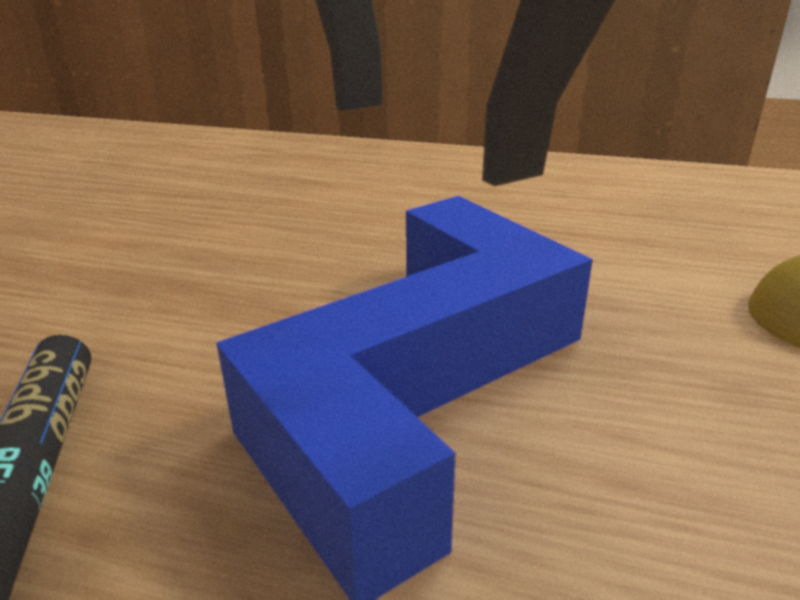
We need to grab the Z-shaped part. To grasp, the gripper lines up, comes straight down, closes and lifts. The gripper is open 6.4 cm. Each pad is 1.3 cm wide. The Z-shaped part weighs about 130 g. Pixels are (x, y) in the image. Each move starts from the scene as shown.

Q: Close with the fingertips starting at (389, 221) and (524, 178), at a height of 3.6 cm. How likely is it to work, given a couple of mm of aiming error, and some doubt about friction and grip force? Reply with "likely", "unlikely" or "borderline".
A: unlikely

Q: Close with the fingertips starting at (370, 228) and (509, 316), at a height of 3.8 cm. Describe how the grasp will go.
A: The fingers miss it, and close on air.

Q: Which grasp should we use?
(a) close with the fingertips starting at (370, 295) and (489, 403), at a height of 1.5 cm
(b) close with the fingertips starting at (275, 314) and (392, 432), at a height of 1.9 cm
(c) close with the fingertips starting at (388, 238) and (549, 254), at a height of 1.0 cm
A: (a)

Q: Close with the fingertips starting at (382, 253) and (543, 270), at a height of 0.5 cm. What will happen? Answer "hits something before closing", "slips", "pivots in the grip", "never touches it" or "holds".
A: slips

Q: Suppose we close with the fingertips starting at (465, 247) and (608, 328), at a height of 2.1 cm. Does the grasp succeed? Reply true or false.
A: false

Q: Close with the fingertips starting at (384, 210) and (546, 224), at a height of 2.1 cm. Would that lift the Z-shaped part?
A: No.
